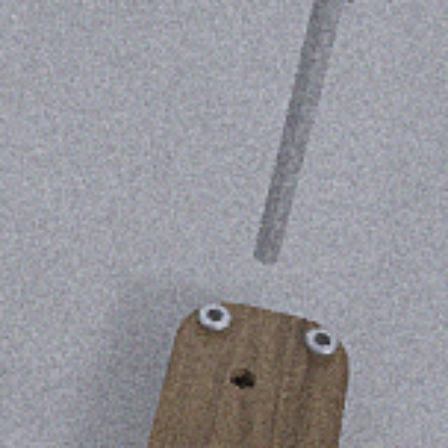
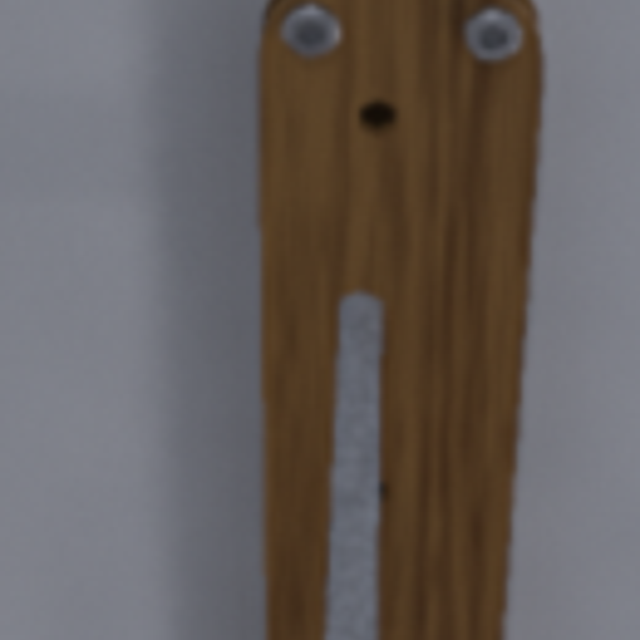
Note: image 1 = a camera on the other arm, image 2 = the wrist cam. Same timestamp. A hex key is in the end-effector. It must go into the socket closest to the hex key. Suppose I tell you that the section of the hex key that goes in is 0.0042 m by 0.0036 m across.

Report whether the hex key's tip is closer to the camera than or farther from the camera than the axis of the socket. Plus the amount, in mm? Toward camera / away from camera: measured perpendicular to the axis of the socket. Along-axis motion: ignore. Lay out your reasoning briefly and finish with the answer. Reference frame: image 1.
Image 1: tip at [266, 255], socket at [243, 378]
Image 2: tip at [360, 308], socket at [377, 118]
Let g be the gap along the axis, d the offset away from image 1's camera, and s the offset to the right in image 1
s ≈ -1.2 mm
In image 1 it looks 18.1 mm out along the axis: 0.65 g + 0.76 d = 18.1
In image 2 it looks 17.2 mm out along the axis: 0.52 g - 0.85 d + 0.02 s = 17.2
Solving: g = 30.0 mm, d = -1.9 mm
So: Closer, 1.9 mm
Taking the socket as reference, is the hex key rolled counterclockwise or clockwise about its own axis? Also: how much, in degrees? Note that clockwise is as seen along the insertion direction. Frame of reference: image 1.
Unclear from this view: probably between 32° clockwise and 2° counterclockwise. A closer look or another angle would help.
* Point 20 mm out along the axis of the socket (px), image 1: [264, 294]
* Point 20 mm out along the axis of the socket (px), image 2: [375, 229]
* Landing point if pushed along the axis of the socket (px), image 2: [365, 133]
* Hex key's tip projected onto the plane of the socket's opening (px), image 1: [234, 385]
